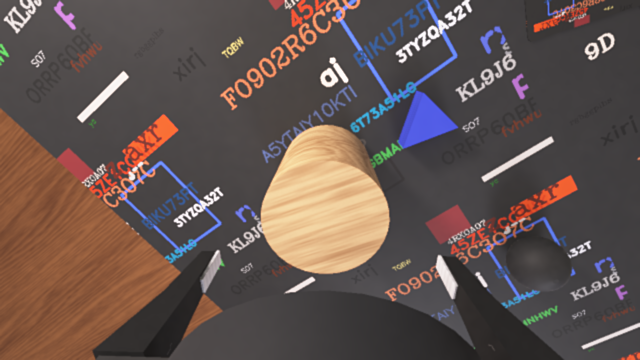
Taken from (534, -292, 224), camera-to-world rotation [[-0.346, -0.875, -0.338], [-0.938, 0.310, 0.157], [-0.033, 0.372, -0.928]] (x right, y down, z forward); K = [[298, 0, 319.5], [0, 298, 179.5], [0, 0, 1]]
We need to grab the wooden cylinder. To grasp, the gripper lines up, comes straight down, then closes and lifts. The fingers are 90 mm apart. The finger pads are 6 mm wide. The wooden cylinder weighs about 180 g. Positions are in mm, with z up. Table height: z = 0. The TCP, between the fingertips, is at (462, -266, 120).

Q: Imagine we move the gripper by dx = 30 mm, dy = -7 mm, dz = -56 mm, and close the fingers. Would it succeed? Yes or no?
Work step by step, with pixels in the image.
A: Open fingertips: (240, 148) and (403, 150)
Their height above the table: 64 mm
Way in: clear.
The fingers overlap it by 22 mm from their tips.
They meet a corner or a slope.
That's too steep for friction to hold.
Answer: No

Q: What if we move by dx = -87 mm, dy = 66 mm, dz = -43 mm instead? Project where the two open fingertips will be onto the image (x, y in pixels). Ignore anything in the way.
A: (216, 343) and (346, 347)

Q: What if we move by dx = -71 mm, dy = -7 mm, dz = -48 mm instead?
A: (306, 295) and (447, 298)

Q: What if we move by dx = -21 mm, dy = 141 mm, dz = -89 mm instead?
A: (115, 256) and (227, 259)

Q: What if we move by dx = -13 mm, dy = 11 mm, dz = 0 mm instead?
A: (211, 286) and (417, 291)

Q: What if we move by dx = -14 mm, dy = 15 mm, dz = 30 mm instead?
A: (171, 350) and (431, 358)

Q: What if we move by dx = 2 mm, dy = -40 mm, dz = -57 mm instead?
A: (315, 174) and (474, 177)

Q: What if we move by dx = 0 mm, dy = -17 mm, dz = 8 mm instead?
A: (252, 257) and (488, 262)
